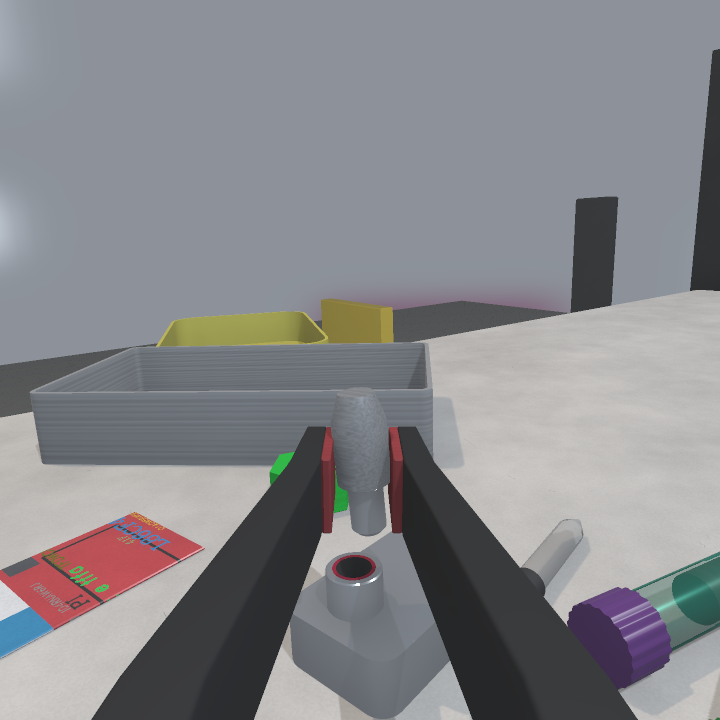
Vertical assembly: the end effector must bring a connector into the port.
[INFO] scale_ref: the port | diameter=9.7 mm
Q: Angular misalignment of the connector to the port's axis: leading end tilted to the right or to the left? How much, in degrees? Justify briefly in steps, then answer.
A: Leading end at [369, 529]
30 mm back along its center line: [358, 419]
If it were straight, that would be at [365, 419]
The difference has a component of 7.5 px to the left
At about 4.05 px/mm, that's 7.5 / 4.05 = 1.9 mm
Its upper end leans asin(1.9 / 30) = 4° that way, so its leading end points to the right
Answer: right, 4°

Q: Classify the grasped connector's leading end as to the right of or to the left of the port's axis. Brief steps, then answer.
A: Leading end at [369, 529], port at [354, 567]
Gap along the axis ≈ 11.8 mm
Pushed straight in, it lands at [371, 570]
Its miss has a component of 16.9 px to the right
Scale that way ≈ 3.78 px/mm
Offset = 16.9 / 3.78 = 4.5 mm
Answer: right

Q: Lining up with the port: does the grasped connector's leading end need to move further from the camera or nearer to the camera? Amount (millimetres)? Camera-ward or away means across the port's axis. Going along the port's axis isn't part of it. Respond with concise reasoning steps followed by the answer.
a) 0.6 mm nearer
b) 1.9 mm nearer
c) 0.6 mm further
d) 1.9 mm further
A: Leading end at [369, 529], port at [354, 567]
Gap along the axis ≈ 11.8 mm
Pushed straight in, it lands at [371, 570]
Its miss has a component of 4.1 px nearer to the camera
Scale that way ≈ 2.2 px/mm
Offset = 4.1 / 2.2 = 1.9 mm
Answer: d

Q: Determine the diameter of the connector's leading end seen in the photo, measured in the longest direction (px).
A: 25 px

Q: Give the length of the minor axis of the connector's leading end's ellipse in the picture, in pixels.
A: 13 px

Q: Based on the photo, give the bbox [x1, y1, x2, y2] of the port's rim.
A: [336, 557, 372, 578]

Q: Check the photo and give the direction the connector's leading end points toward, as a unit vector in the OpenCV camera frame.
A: [0.10, 0.97, 0.22]

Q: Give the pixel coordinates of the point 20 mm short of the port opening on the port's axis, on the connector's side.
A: [351, 498]

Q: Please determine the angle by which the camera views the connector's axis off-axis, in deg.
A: 61°

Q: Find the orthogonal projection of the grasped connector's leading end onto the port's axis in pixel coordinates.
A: [352, 526]
